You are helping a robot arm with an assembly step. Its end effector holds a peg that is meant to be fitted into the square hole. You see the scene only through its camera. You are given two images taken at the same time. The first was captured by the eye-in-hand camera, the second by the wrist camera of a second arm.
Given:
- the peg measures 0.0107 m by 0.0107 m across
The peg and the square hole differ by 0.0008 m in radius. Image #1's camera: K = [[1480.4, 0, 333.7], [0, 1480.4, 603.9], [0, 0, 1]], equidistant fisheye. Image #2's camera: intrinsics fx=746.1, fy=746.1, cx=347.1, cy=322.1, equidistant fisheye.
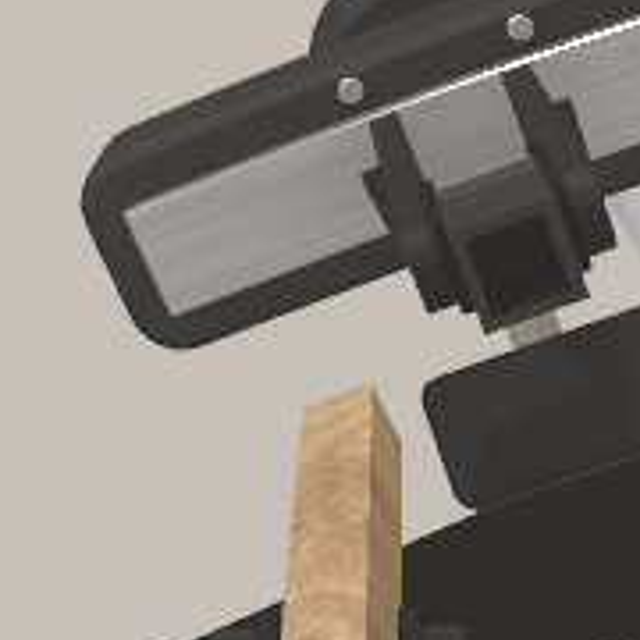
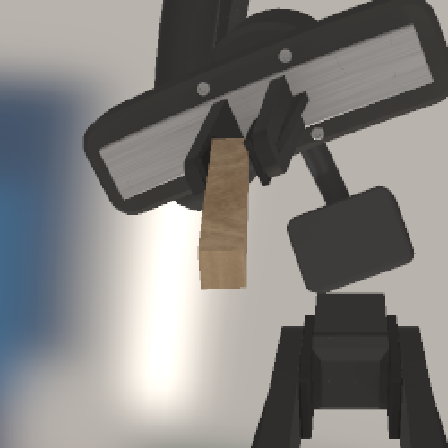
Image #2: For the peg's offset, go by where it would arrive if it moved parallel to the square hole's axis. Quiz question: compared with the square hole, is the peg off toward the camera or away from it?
Toward it

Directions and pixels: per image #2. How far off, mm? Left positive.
31.8 mm

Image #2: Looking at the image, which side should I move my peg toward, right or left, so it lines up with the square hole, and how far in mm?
Right, 31.8 mm

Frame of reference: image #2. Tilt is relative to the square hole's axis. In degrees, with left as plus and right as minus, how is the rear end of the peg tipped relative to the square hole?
+7°

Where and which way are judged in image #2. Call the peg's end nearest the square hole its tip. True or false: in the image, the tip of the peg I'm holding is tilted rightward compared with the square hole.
True

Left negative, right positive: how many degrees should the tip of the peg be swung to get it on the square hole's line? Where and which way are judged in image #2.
-7°

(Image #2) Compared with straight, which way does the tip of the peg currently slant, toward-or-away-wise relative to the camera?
Away from the camera

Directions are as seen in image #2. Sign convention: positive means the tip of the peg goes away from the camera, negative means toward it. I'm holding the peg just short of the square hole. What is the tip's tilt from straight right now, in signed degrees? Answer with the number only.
7

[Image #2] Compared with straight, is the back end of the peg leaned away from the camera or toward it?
Toward the camera
